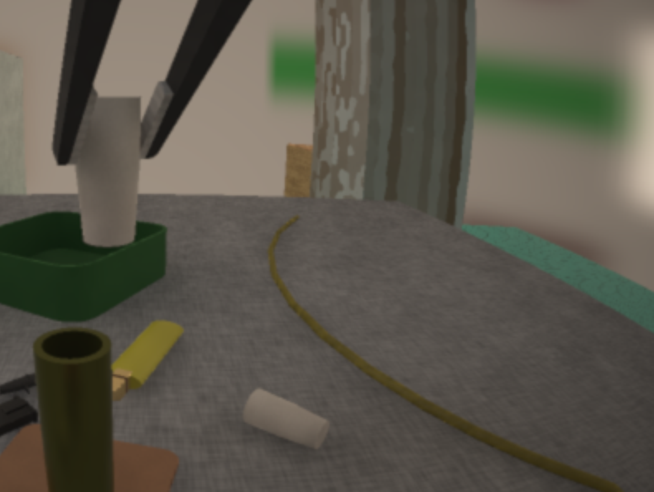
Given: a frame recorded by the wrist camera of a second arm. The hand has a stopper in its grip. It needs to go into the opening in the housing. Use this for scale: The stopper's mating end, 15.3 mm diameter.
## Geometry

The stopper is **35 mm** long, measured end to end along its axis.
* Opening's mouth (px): x=72, y=344
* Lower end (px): x=109, y=238
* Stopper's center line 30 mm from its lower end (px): x=106, y=116
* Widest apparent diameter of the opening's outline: 61 px
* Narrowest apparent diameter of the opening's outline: 28 px
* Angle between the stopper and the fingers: 40 degrees
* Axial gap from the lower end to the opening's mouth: 26.9 mm
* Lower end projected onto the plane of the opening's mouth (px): x=110, y=336
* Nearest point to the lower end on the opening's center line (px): x=67, y=244
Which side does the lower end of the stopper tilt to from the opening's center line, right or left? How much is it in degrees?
Right, 1 degree
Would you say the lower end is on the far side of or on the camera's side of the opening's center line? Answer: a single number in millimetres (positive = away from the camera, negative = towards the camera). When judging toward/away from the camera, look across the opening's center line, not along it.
3.8
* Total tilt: 1 degree
